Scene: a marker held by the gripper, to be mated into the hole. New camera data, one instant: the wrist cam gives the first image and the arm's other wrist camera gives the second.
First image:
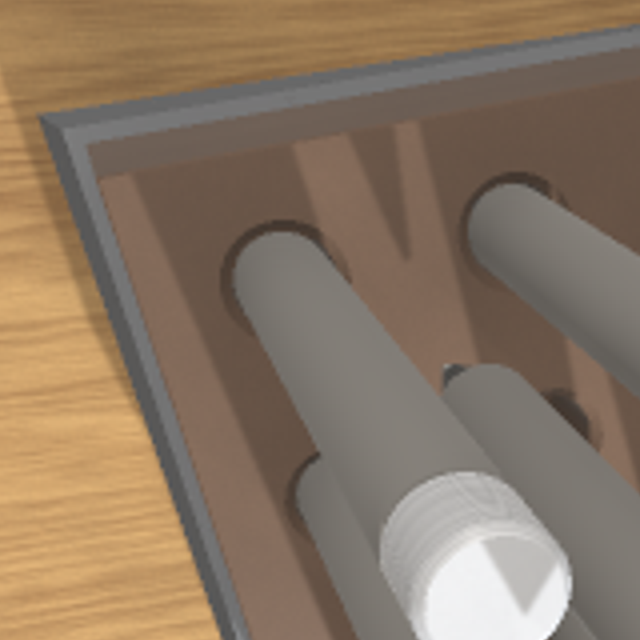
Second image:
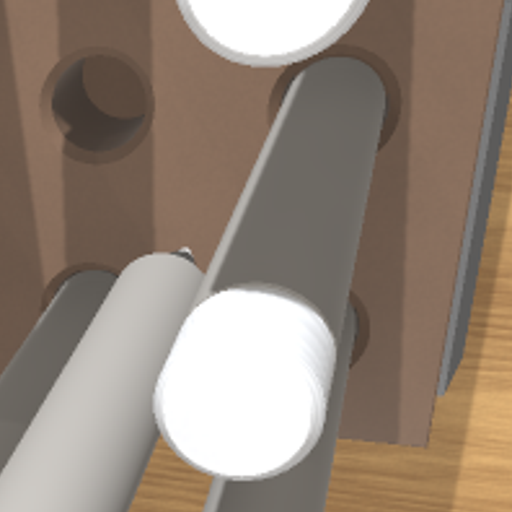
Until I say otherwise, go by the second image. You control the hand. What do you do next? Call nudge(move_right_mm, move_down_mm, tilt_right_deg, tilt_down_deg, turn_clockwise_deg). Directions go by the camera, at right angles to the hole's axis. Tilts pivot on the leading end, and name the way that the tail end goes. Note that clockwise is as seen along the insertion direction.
nudge(-18.1, -18.3, 0, 0, 0)
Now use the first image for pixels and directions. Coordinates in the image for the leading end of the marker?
(447, 367)
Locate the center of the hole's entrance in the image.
(551, 441)
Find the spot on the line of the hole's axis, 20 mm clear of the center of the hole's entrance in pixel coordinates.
(595, 487)
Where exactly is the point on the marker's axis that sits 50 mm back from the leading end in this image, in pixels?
(561, 499)
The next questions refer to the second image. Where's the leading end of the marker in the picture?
(186, 252)
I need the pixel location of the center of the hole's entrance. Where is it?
(96, 106)
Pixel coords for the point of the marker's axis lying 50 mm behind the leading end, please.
(115, 392)
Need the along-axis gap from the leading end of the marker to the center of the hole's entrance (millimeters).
7.9 mm
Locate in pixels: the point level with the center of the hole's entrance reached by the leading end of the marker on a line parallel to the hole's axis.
(194, 234)
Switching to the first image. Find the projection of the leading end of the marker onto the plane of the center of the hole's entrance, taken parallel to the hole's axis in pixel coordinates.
(433, 351)
